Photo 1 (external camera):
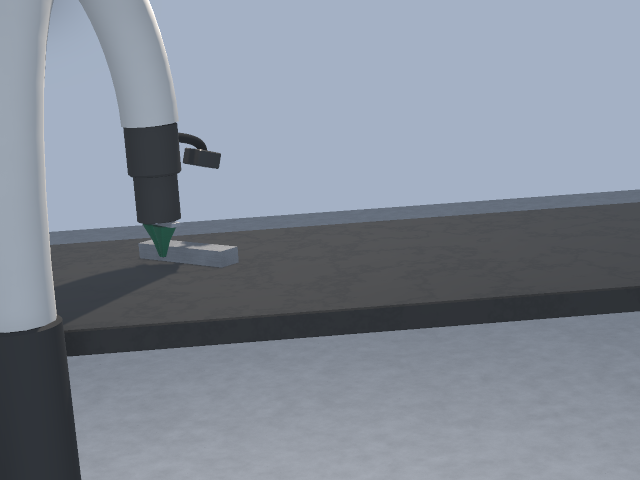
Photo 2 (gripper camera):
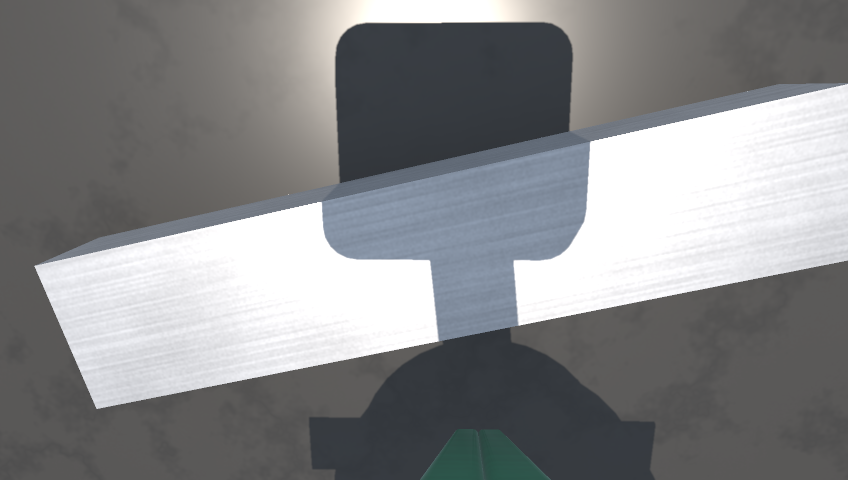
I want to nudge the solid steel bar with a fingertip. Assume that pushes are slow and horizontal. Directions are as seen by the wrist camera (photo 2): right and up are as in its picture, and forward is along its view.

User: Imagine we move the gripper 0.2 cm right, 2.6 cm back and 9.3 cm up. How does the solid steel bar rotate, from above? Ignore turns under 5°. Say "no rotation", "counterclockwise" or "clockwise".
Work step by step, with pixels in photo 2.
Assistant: The push goes from [477, 437] to [502, 5].
In photo 2, it goes mostly up.
The center of mass is at [436, 246]. Projected to the push's height, it's at [436, 251].
The push's line passes right of the center of mass.
Pushing up, right of the center of mass, turns it counterclockwise.
Answer: counterclockwise

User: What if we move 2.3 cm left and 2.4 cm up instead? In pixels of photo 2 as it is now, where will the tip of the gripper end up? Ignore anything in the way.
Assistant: [383, 338]
